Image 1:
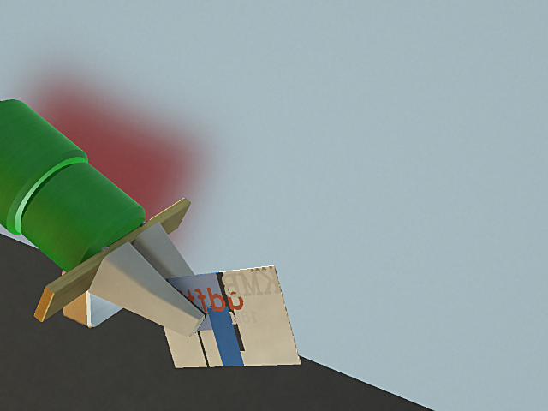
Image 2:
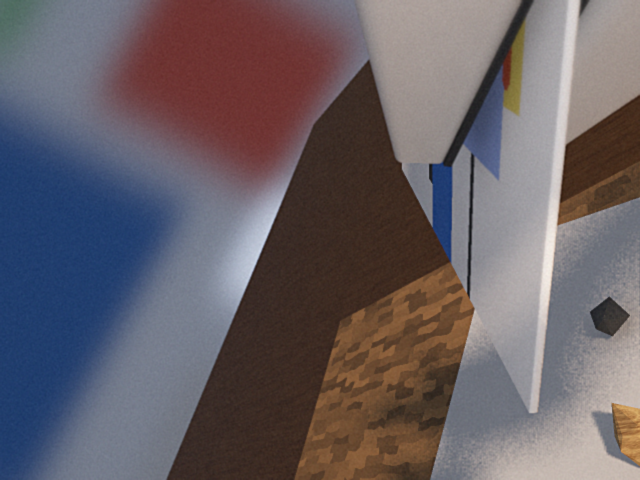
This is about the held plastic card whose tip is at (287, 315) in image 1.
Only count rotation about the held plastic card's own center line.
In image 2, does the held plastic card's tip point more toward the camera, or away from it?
away
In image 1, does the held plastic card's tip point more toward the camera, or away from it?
toward
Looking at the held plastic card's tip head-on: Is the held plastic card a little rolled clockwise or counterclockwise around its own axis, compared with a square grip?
clockwise
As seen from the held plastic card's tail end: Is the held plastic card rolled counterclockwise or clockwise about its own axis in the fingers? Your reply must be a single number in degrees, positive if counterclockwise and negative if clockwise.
7
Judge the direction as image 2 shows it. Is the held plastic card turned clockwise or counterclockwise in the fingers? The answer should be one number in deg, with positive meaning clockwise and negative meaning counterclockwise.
-7
